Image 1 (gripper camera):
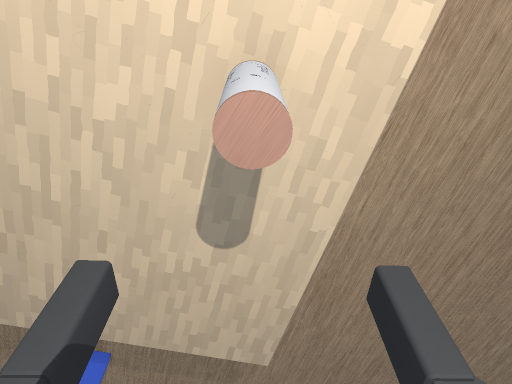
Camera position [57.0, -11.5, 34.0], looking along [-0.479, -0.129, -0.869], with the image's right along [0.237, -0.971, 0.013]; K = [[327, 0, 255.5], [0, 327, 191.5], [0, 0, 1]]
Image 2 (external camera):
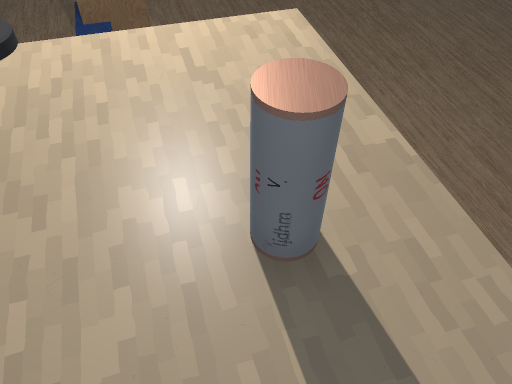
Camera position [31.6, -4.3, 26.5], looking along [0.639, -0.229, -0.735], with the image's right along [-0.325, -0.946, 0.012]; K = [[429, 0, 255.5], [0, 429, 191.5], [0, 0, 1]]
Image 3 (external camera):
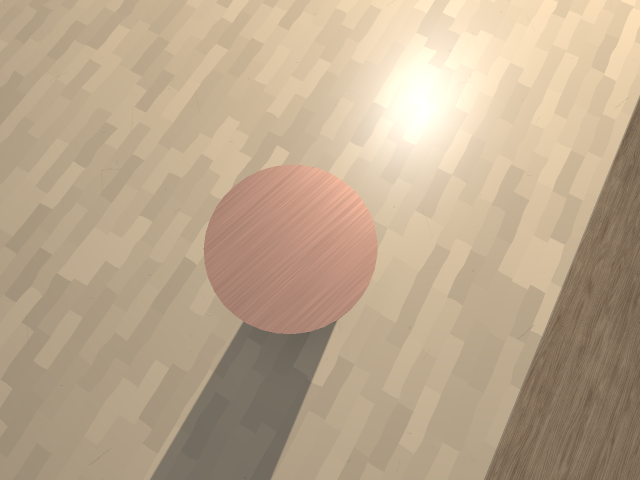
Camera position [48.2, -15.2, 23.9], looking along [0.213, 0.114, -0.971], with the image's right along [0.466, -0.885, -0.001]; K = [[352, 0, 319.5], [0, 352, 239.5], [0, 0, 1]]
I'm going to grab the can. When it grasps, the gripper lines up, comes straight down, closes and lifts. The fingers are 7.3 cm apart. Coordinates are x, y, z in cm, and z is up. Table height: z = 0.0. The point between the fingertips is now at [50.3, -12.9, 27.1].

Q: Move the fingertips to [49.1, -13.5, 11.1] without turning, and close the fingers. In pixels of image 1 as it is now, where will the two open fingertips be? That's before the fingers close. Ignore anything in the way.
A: [203, 132] and [303, 135]

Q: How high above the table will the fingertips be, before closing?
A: 11.1 cm

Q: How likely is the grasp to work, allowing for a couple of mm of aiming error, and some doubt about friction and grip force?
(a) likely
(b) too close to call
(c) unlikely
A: a

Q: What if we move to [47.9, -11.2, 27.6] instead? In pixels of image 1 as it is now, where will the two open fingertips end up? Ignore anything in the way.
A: [49, 341] and [293, 343]

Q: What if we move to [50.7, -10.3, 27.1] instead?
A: [19, 252] and [289, 257]
